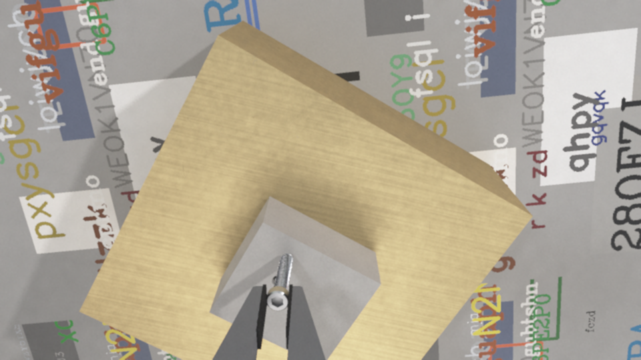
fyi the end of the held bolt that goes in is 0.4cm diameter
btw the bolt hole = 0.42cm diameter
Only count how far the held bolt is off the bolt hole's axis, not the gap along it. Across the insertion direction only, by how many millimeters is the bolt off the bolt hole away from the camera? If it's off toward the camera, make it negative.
-9.2 mm
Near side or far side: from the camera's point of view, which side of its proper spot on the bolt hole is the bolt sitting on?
Near side
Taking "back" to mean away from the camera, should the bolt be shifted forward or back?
back
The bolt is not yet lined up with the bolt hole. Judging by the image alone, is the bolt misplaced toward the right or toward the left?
Toward the right
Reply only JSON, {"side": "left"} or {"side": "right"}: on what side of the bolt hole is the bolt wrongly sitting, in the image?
{"side": "right"}
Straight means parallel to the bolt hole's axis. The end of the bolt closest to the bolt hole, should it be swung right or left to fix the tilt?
It should be swung left.
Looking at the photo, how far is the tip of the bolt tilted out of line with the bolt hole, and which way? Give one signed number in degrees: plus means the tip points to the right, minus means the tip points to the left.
2°
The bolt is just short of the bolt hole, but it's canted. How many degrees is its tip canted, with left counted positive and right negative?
-2°
